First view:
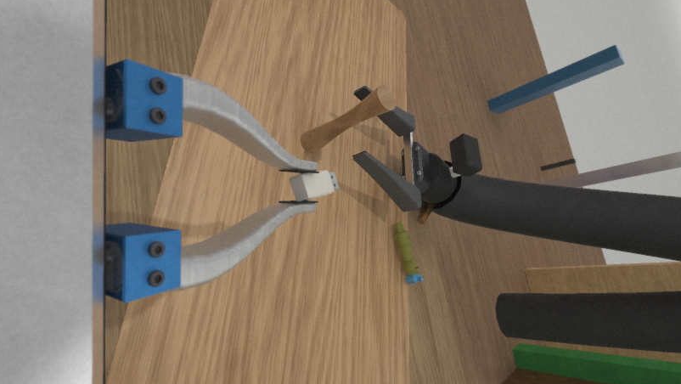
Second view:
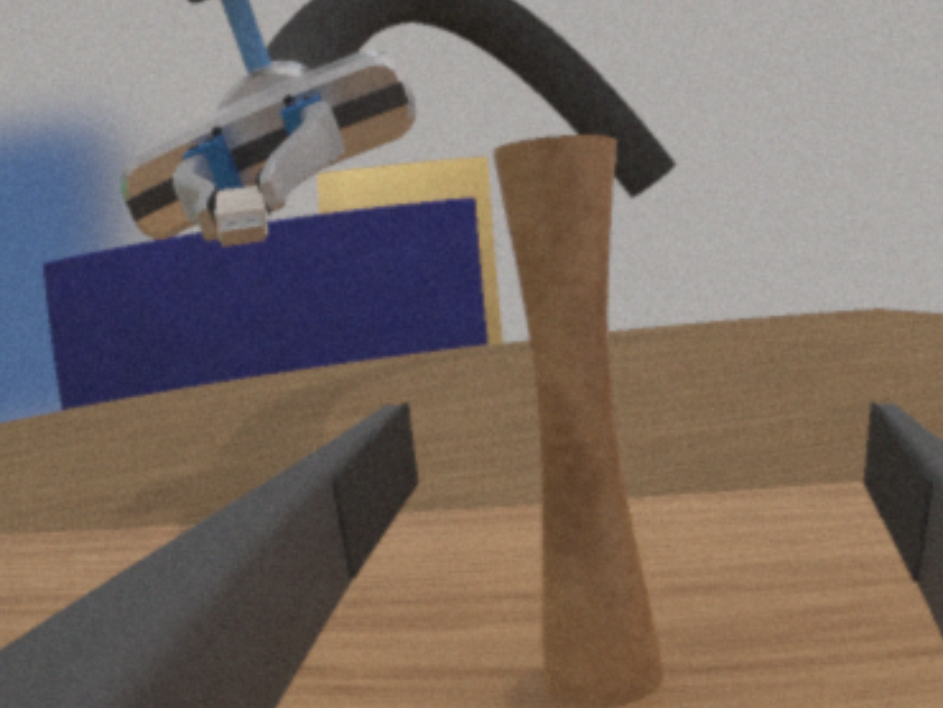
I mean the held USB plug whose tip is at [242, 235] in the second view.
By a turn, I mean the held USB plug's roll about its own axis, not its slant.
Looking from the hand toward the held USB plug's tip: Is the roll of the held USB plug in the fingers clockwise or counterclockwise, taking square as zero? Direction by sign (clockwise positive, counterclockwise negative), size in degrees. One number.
-18
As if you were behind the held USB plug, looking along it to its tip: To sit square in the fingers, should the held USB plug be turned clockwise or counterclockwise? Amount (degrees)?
Clockwise, 18 degrees
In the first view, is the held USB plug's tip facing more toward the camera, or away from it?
Away
